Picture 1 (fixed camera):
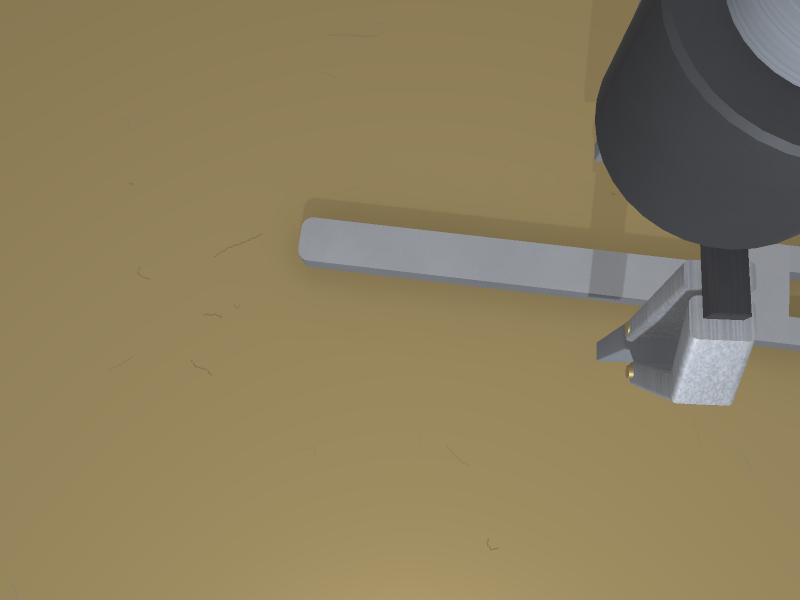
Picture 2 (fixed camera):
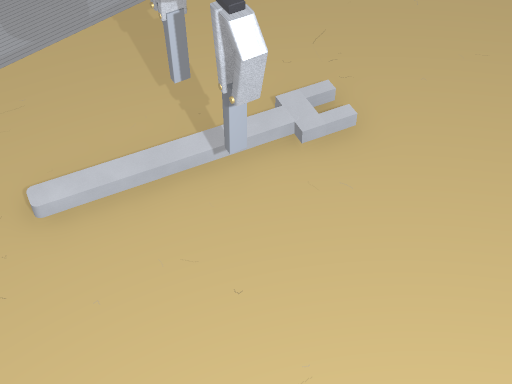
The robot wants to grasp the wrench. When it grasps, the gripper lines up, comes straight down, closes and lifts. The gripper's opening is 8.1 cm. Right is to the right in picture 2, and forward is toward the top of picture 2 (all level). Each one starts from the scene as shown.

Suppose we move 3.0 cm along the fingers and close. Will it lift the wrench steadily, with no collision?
Yes.

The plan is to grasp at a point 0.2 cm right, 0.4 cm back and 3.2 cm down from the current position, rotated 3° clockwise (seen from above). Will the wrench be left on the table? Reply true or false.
false

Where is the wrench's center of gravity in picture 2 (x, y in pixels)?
(210, 144)

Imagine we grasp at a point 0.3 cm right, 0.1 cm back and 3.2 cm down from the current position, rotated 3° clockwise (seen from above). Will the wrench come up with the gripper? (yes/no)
yes

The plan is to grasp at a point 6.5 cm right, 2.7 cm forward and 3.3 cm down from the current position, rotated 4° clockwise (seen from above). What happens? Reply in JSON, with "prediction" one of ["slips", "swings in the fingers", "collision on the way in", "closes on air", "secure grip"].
{"prediction": "swings in the fingers"}

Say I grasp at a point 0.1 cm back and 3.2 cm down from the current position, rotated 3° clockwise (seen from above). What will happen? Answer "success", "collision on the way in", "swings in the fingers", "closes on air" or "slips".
success

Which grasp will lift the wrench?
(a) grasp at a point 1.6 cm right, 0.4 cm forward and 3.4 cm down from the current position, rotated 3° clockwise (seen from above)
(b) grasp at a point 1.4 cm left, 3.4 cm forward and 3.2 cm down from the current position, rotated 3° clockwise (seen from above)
(a)

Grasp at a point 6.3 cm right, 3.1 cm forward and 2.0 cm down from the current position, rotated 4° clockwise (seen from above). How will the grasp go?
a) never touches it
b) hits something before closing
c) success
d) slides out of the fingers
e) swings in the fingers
a

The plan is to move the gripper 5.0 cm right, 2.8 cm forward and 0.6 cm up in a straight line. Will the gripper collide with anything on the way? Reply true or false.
false

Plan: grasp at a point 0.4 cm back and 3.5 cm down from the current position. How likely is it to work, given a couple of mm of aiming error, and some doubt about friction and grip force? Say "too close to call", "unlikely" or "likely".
likely

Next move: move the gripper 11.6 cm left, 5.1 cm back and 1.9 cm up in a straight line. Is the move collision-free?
Yes.
